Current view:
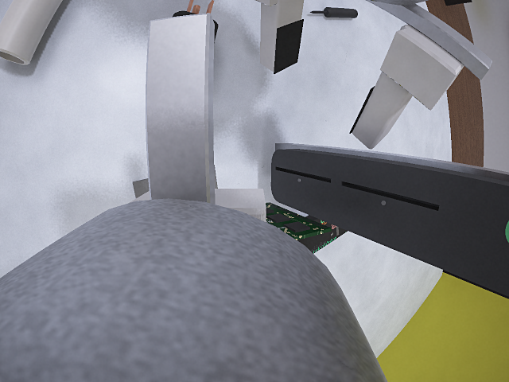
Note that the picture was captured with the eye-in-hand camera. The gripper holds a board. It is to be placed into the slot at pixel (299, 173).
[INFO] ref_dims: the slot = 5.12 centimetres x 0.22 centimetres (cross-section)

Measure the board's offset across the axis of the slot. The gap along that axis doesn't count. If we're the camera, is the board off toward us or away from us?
toward us

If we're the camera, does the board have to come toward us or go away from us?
away from us

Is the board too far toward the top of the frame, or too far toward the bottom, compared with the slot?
Too far toward the bottom
